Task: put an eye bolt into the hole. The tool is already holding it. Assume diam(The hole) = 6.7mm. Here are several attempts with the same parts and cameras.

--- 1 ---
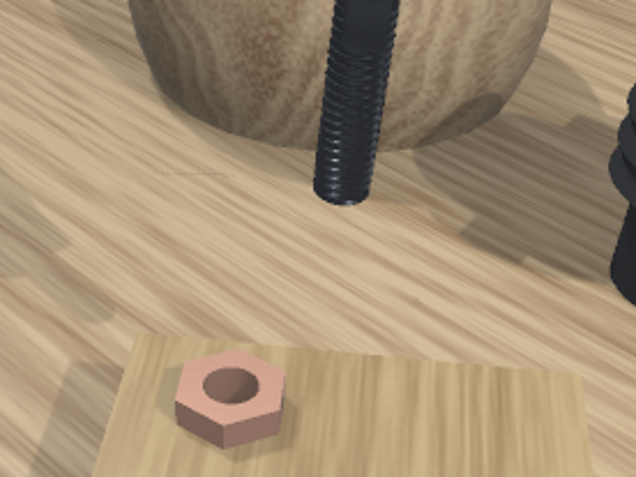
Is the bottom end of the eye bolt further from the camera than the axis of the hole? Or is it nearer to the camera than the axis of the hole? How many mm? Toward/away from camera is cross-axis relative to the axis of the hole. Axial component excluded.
1.6 mm further
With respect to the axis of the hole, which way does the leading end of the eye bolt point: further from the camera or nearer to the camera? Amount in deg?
3° further
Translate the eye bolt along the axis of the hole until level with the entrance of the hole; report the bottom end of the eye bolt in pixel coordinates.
[324, 381]
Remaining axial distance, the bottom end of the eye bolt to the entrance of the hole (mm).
25.1 mm

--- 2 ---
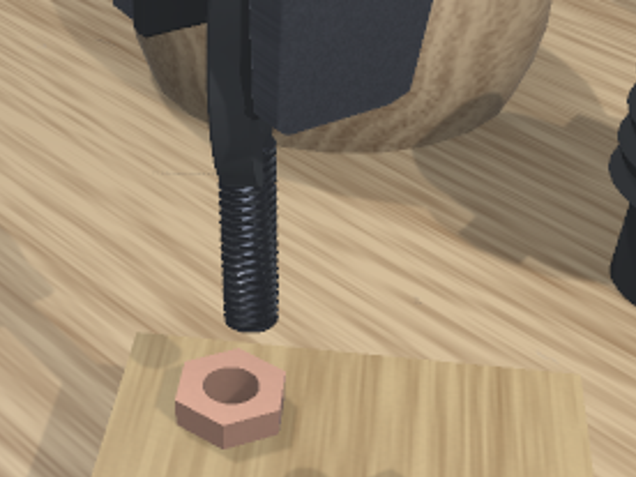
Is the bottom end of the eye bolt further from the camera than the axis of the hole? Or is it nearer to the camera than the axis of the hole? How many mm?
3.3 mm nearer
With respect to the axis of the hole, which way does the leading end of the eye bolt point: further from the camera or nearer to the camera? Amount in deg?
7° nearer
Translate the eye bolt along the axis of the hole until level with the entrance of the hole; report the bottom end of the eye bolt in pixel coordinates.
[249, 404]
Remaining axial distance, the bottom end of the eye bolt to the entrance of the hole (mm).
11.9 mm

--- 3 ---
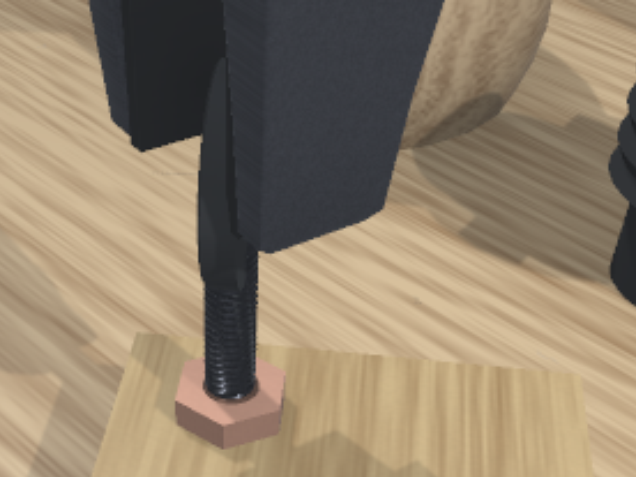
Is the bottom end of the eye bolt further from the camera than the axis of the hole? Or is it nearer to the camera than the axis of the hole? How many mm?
0.3 mm nearer
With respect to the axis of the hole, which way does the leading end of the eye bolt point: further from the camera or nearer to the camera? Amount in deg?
0°
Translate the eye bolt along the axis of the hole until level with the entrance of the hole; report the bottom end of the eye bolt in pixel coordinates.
[230, 387]
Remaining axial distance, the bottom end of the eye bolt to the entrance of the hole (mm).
0.4 mm

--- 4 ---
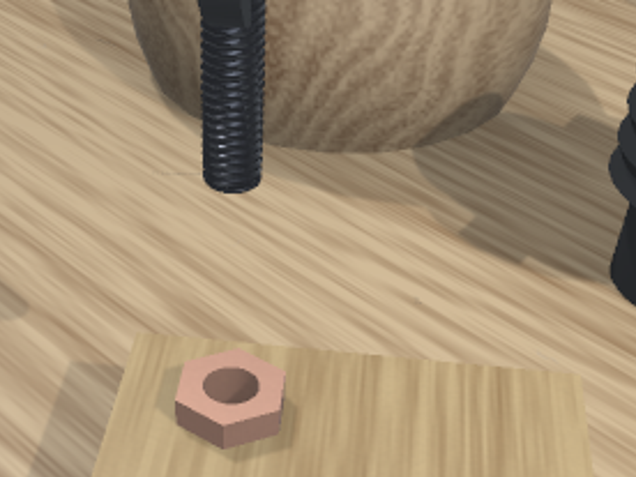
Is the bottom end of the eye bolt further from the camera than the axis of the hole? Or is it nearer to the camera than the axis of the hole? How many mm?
0.0 mm
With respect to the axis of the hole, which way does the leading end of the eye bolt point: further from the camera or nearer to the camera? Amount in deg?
0°
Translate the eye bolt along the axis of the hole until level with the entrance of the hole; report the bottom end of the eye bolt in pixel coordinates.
[231, 385]
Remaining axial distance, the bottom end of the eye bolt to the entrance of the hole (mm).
26.6 mm

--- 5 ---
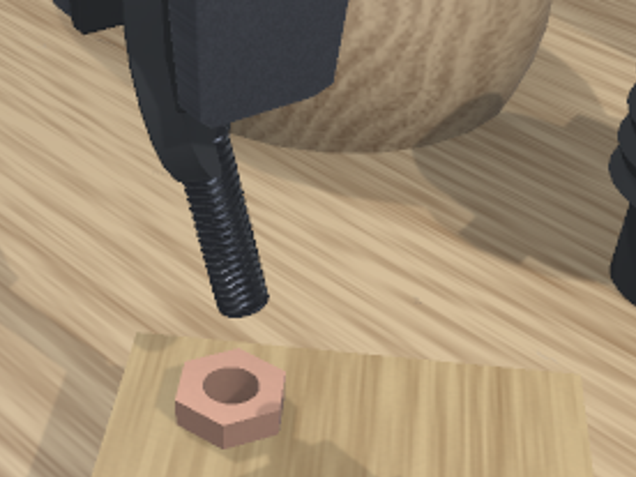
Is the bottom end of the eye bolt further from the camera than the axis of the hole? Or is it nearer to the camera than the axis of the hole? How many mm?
0.8 mm further
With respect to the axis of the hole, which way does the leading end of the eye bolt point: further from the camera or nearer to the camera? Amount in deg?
6° nearer
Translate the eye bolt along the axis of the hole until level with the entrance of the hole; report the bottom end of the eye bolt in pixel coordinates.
[242, 381]
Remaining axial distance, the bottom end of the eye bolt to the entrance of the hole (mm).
11.0 mm

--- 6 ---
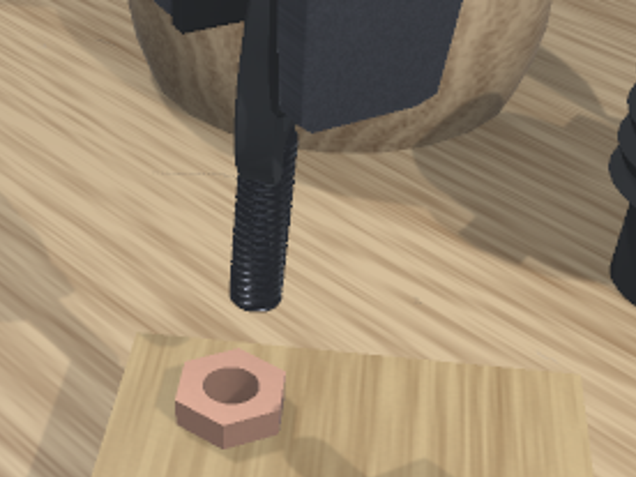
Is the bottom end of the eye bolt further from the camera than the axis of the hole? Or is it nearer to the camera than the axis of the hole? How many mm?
1.6 mm further
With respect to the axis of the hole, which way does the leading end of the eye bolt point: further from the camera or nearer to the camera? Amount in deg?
0°
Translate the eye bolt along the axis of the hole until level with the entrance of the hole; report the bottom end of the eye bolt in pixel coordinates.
[253, 376]
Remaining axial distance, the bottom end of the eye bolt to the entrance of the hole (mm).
11.3 mm

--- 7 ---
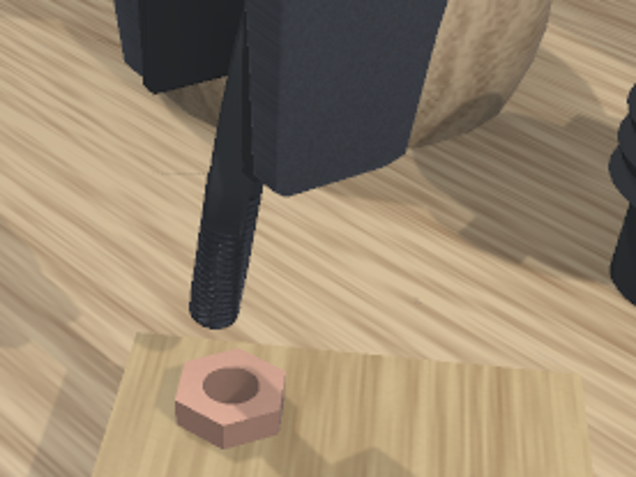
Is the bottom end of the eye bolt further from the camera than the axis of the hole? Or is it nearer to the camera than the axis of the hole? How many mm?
5.2 mm further
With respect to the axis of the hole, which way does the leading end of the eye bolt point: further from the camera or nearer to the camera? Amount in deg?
10° further
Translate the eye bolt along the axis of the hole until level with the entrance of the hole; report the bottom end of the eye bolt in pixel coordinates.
[214, 357]
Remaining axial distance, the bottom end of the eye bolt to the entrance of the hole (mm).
6.7 mm
